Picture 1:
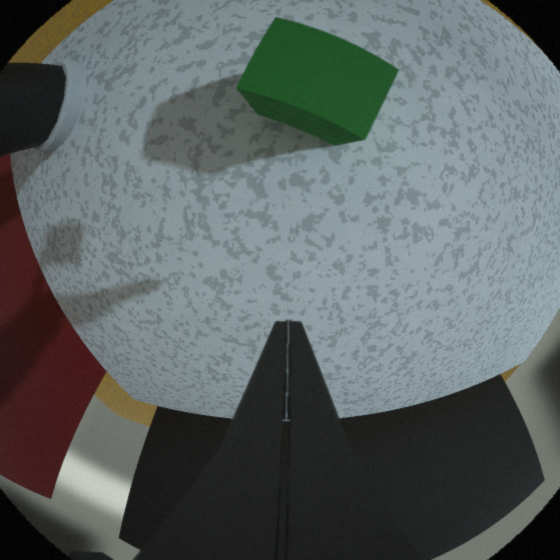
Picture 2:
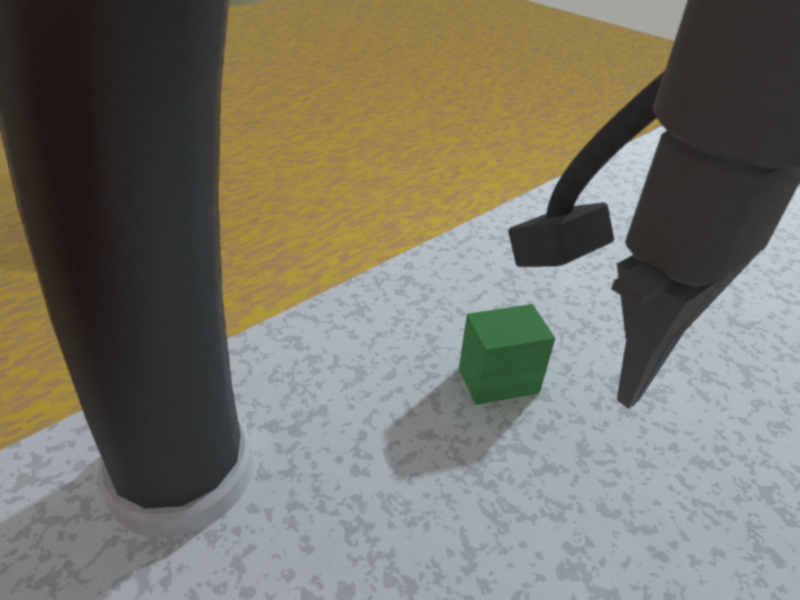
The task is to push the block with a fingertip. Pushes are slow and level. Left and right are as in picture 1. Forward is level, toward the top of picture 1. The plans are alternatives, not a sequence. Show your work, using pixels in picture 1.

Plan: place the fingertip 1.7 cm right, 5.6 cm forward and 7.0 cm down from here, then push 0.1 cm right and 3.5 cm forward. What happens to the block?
Center of mass: (313, 90)
Path: (318, 168) to (321, 113)
Looking along the push, its line passes 0.7 cm right of the center of mass.
Pushing on the right turns it counterclockwise.
Answer: It slides, and turns counterclockwise by about 25° (seen from above).

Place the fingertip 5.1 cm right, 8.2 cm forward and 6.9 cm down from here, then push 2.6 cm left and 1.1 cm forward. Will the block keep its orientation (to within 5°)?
Center of mass: (313, 90)
Path: (376, 133) to (335, 110)
The line of the push goes through the center of mass.
That leaves almost no lever to turn it.
Answer: Yes.
